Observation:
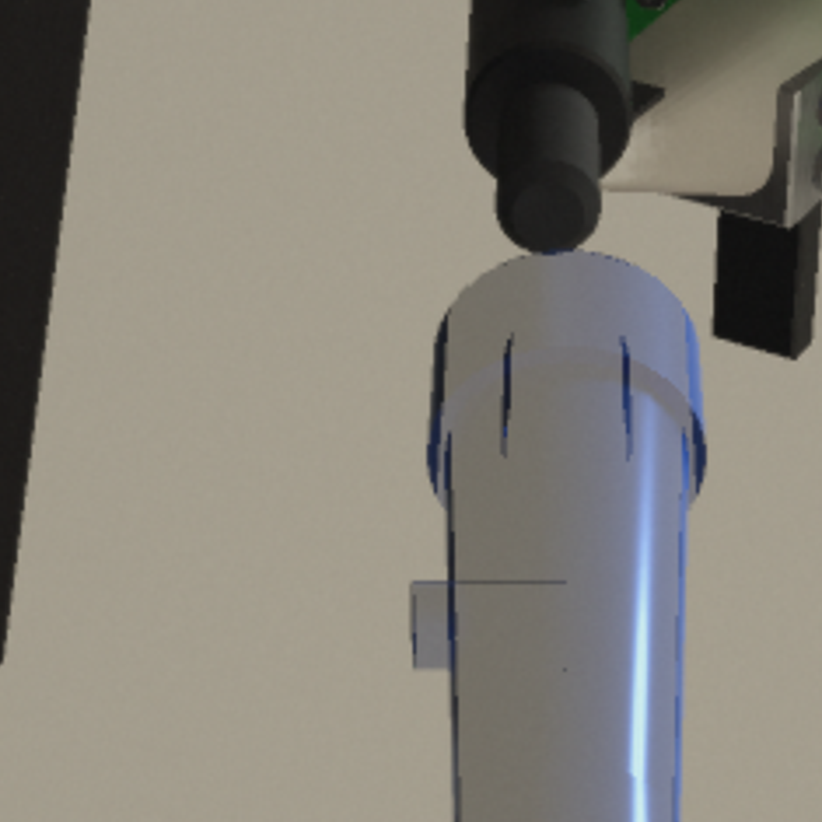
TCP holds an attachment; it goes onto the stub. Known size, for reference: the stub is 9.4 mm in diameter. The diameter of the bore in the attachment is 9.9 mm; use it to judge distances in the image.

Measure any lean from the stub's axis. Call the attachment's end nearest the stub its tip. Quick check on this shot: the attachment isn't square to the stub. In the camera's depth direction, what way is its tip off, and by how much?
Toward the camera, 5°
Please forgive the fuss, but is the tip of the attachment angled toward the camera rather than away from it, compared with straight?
Yes
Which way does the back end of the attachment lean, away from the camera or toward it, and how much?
Away from the camera, 5 degrees.
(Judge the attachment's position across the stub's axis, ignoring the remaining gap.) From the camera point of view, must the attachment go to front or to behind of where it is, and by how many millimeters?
To behind, 2 mm
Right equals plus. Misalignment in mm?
1 mm
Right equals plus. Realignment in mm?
-1 mm
